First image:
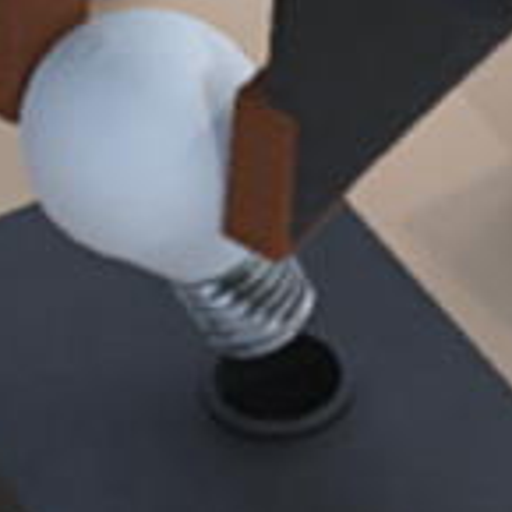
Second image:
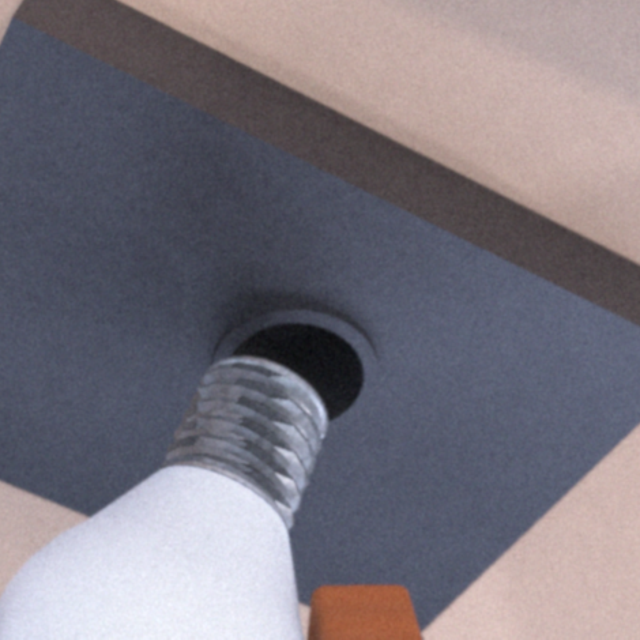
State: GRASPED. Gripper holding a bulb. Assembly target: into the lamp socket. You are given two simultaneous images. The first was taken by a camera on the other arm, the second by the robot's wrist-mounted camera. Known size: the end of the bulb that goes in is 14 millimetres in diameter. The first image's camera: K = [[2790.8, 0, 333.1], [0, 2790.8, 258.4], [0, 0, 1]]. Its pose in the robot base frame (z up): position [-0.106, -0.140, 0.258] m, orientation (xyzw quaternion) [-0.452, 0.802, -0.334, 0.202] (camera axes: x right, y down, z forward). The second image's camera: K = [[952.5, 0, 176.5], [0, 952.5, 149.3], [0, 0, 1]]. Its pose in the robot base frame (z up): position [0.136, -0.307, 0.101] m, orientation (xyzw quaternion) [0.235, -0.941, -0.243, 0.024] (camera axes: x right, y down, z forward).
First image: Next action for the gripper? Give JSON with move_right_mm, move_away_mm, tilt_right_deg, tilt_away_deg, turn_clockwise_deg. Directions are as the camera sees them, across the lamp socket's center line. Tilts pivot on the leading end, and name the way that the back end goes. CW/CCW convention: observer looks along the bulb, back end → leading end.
{"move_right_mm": 1.4, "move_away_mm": -3.9, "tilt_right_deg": 22, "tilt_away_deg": -2, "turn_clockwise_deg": 0}
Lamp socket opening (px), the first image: [278, 375]
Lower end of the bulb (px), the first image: [262, 316]
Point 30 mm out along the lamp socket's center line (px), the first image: [268, 188]
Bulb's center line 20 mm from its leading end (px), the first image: [188, 201]
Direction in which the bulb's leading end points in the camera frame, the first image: [0.40, 0.66, 0.63]
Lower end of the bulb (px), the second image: [265, 398]
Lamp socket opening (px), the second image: [294, 377]
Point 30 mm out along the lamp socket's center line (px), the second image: [309, 621]
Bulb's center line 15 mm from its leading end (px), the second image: [213, 523]
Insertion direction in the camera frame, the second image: [0.07, -0.47, 0.88]
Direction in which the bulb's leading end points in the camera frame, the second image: [0.39, -0.60, 0.70]
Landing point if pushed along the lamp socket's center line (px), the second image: [265, 359]
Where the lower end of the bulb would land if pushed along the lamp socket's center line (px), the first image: [264, 352]
